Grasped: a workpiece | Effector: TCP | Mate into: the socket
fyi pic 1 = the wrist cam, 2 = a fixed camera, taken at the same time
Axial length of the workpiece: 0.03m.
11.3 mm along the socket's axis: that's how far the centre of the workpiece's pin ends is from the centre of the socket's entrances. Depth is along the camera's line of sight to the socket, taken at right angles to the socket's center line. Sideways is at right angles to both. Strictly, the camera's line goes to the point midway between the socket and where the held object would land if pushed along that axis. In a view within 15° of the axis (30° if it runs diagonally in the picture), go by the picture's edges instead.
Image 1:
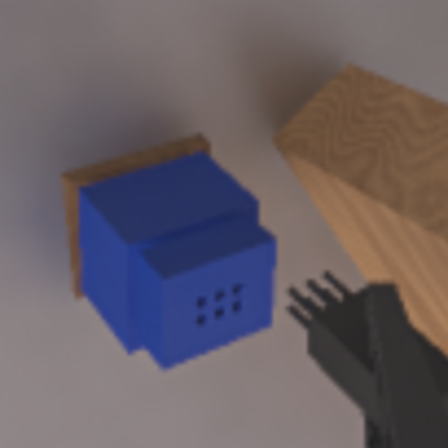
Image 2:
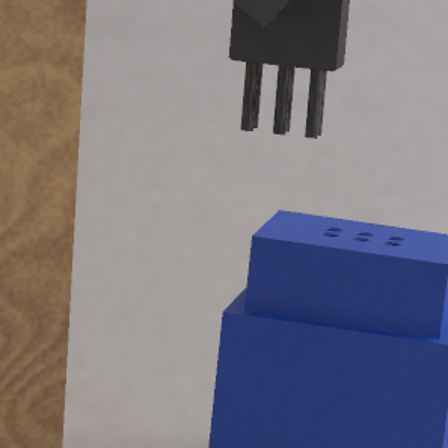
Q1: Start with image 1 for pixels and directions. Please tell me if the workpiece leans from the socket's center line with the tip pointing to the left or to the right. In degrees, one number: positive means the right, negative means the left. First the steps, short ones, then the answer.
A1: Tip at (307, 290)
10 mm back along its center line: (347, 328)
If it were straight, that would be at (346, 327)
The difference has a component of 0.0 px to the right
At about 6.65 px/mm, that's 0.0 / 6.65 = 0.0 mm
Its back end leans asin(0.0 / 10) = 0° that way
Answer: 0
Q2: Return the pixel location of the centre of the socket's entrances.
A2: (220, 304)
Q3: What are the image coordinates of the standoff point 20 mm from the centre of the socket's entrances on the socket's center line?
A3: (289, 379)
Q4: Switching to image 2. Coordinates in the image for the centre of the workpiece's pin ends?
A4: (281, 132)
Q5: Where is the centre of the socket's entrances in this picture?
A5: (361, 236)
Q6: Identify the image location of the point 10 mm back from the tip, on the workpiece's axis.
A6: (289, 39)
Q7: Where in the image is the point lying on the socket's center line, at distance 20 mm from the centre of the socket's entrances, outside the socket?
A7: (382, 58)
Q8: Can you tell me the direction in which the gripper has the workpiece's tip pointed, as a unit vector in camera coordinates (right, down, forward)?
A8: [-0.11, 0.97, 0.23]
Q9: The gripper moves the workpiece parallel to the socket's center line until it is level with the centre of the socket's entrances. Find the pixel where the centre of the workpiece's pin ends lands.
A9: (270, 234)
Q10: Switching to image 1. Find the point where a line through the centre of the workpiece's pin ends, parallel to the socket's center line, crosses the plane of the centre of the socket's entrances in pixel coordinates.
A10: (268, 253)
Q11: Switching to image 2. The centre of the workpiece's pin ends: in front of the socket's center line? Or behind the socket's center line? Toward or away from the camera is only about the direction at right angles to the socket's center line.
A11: In front
